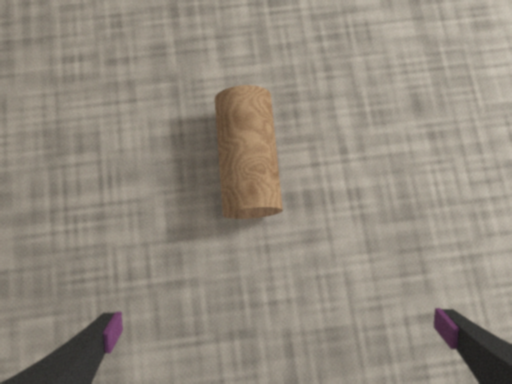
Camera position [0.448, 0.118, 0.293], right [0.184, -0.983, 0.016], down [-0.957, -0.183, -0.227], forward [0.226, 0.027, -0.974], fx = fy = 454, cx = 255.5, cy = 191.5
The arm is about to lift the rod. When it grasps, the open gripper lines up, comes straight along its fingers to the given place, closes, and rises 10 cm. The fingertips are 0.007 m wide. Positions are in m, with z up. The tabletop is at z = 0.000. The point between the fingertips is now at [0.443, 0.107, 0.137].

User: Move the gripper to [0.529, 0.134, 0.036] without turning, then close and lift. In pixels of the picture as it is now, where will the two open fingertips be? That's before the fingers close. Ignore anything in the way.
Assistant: [159, 155] and [333, 154]

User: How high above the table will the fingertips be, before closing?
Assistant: 0.036 m

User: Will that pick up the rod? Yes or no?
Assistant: No
